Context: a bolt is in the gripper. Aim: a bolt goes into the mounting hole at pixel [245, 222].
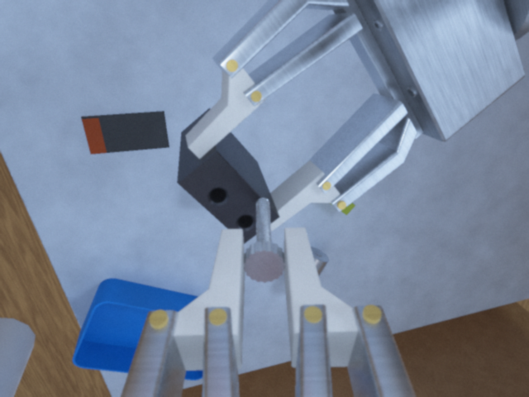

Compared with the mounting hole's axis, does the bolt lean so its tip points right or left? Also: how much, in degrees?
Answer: Right, 9°

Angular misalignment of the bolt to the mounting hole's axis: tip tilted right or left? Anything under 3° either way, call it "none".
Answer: Right
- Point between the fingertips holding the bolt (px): (264, 247)
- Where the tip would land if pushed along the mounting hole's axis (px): (262, 200)

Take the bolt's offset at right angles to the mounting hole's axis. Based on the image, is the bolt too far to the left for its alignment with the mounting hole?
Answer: No

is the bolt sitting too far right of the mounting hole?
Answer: yes

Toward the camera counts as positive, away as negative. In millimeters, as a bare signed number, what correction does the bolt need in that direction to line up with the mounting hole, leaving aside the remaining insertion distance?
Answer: -9

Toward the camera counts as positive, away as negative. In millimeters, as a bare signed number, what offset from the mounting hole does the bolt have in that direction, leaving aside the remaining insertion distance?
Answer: 9
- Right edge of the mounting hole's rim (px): (253, 220)
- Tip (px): (263, 203)
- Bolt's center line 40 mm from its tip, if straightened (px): (282, 260)
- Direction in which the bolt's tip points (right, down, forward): [-0.02, -0.49, 0.87]
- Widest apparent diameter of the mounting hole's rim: 16 px
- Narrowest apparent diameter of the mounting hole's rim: 13 px
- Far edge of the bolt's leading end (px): (264, 208)
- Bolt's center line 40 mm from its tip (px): (264, 261)
